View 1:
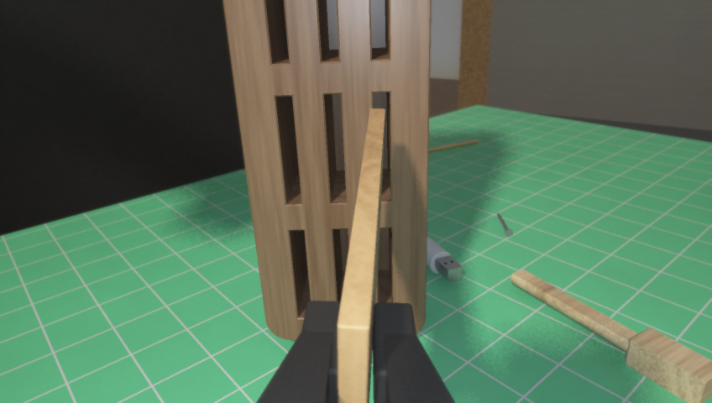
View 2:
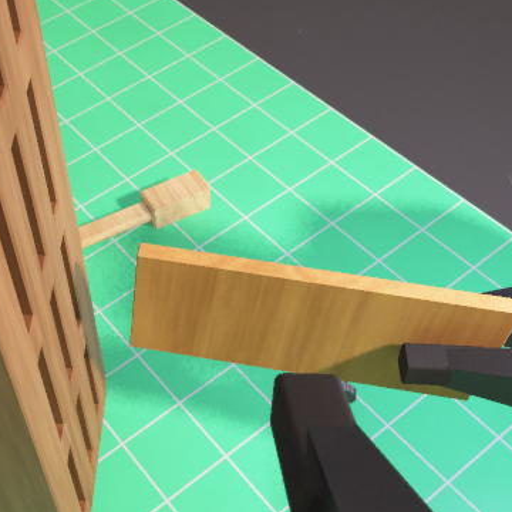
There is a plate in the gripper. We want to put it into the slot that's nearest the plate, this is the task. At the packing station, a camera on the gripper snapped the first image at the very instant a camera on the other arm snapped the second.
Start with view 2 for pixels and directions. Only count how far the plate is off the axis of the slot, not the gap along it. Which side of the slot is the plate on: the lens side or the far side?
the lens side
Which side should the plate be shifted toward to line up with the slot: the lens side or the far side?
the far side
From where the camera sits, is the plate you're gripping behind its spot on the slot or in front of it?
In front
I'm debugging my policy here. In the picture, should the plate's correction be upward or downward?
Upward
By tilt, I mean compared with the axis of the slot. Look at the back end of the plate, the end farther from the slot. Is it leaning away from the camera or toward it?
Away
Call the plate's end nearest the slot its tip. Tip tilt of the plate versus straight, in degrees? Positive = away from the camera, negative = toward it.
-3°
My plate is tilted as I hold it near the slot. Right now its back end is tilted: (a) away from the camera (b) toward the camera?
a
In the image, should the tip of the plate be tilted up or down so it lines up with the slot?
down
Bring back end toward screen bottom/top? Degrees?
Toward screen top, 7°
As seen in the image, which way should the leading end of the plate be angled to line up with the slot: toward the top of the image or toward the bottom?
bottom
